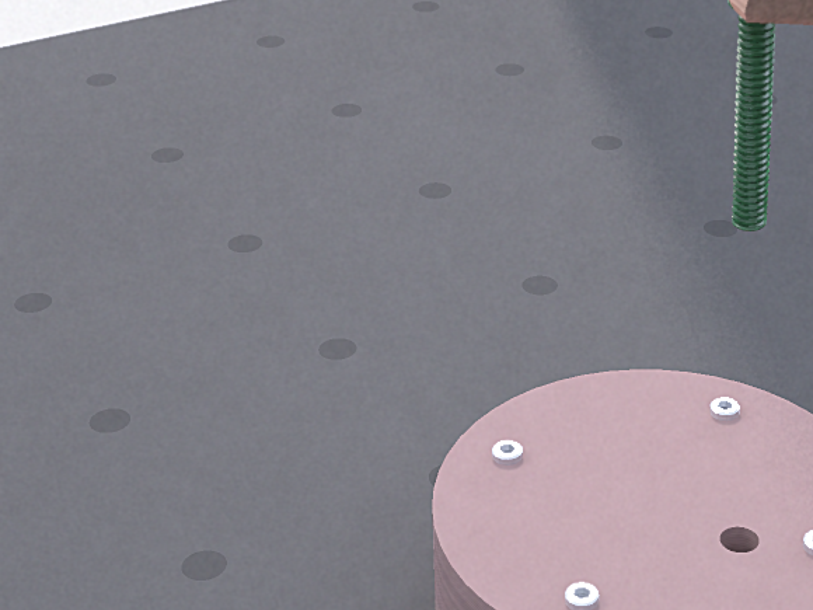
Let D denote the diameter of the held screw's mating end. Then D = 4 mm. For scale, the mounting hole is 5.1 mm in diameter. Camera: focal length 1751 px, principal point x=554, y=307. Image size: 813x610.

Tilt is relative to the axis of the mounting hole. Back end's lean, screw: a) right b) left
b
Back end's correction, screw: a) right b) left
a
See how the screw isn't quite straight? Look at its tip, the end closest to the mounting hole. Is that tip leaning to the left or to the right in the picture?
Right
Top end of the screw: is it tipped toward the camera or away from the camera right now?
toward
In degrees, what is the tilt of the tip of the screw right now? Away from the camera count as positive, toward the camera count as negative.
+3.4°
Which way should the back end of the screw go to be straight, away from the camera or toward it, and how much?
Away from the camera, 3.4 degrees.
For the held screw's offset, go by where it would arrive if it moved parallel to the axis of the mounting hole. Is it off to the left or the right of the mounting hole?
left
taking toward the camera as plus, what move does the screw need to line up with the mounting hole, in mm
-4 mm
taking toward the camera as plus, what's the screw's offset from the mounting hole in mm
+4 mm
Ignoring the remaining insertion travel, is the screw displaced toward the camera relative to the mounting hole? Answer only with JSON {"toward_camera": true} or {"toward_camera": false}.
{"toward_camera": true}
